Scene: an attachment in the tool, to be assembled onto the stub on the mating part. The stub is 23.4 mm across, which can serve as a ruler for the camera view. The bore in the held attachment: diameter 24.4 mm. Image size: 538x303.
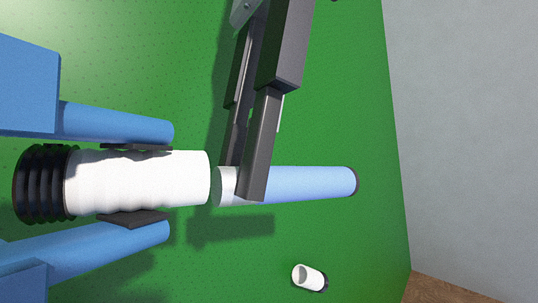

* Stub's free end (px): [215, 186]
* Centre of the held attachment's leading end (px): [203, 177]
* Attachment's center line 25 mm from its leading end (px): [151, 179]
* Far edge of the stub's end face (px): [210, 186]
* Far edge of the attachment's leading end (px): [197, 177]
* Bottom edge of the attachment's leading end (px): [203, 203]
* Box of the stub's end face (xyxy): [210, 166, 222, 207]
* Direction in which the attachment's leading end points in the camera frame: [0.87, 0.02, 0.50]
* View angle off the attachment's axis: 77.1°
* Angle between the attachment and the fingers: 34.7°
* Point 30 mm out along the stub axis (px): [157, 189]
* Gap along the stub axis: 8.0 mm
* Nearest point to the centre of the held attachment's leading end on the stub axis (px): [201, 187]
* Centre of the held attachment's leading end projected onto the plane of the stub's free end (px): [217, 176]

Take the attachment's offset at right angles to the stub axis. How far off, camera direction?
3.8 mm too close to the camera.

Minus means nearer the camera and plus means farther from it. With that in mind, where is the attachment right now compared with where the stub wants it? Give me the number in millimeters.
-3.8 mm

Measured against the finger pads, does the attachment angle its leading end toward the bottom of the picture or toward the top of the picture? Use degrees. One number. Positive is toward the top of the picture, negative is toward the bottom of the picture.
1.3

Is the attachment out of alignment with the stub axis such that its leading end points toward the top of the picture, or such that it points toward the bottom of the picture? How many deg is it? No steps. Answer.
1.3° up
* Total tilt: 1.5°
